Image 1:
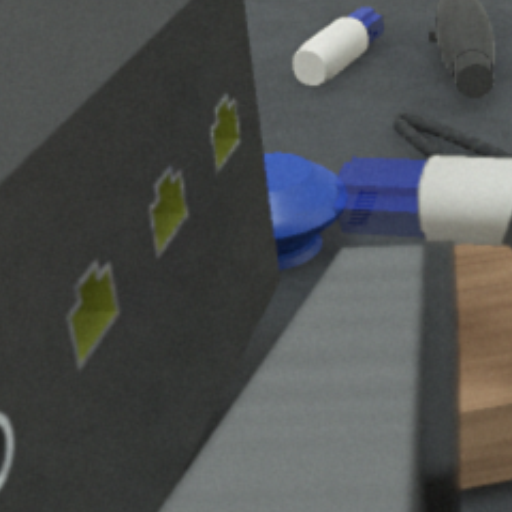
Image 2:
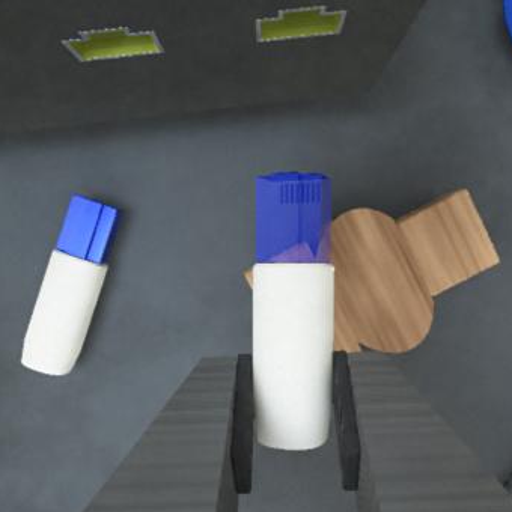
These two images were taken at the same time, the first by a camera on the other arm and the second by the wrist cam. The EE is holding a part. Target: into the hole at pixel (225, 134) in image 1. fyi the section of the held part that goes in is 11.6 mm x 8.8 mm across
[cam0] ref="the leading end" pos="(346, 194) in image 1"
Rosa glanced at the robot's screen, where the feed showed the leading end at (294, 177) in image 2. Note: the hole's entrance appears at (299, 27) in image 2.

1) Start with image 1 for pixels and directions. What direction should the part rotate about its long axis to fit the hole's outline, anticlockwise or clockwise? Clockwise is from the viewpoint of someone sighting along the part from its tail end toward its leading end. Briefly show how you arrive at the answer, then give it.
Across its leading end, its midline runs from (337, 220) to (355, 170)
Matched to the hole, that would run from (334, 210) to (357, 179)
So it's rolled about 21° anticlockwise
Answer: clockwise
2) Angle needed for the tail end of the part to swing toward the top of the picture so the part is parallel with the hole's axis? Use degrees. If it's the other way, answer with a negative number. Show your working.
Leading end at (346, 194)
20 mm back along its center line: (458, 200)
If it were straight, that would be at (461, 196)
The difference has a component of 3.0 px toward the bottom of the picture
At about 5.93 px/mm, that's 3.0 / 5.93 = 0.5 mm
Its tail end leans asin(0.5 / 20) = 1° that way, so its leading end points toward the top of the picture
Answer: 1
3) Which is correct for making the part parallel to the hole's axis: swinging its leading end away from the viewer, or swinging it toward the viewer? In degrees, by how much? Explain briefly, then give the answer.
If it were straight, the part would be seen about 76° from end-on
It's seen about 69° from end-on
Its tail end leans 76 - 69 = 7° toward the viewer, so its leading end points away from the viewer
Answer: toward, 7°
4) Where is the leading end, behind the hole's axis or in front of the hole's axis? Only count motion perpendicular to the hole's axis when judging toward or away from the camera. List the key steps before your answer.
Image 1: leading end at (346, 194), hole at (225, 134)
Image 2: leading end at (294, 177), hole at (299, 27)
Let g be the gap along the axis, d the offset away from image 1's camera, and s the offset downward in image 1
s ≈ 10.0 mm
In image 1 it looks 20.5 mm out along the axis: 0.94 g + 0.33 d - 0.01 s = 20.5
In image 2 it looks -3.8 mm across the axis (right is positive): 0.84 d - 0.53 s = -3.8
Solving: g = 21.3 mm, d = 1.8 mm
Answer: behind
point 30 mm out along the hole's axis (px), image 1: (396, 136)
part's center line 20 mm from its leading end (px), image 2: (293, 292)
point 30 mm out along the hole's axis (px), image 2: (321, 224)
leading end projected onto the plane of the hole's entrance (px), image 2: (280, 52)
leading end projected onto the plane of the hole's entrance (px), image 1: (228, 192)
